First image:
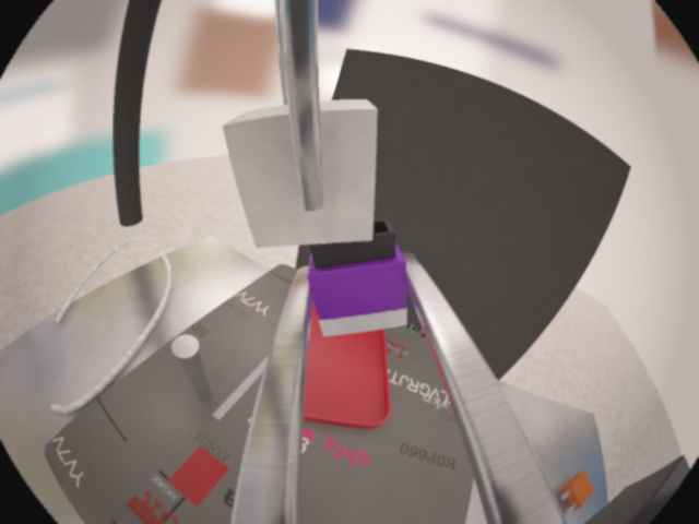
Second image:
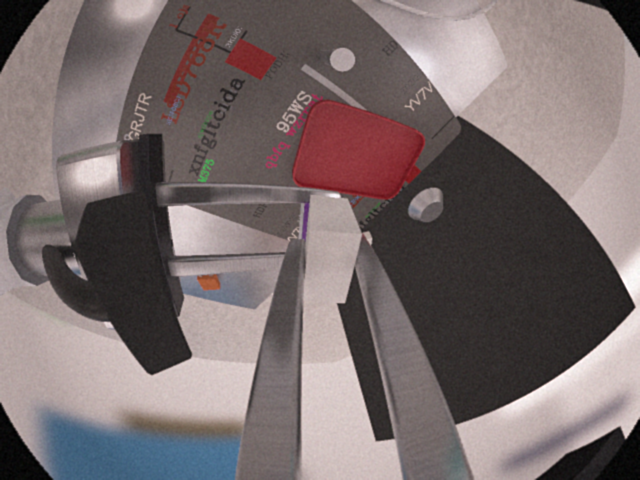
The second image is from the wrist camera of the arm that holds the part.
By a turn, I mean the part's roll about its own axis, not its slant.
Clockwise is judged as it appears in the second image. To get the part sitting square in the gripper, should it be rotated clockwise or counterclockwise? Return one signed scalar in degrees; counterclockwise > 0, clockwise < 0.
13
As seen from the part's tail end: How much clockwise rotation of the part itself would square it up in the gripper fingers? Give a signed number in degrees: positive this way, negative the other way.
-13
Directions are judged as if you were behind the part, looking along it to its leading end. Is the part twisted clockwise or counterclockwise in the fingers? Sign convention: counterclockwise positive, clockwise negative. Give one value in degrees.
-13
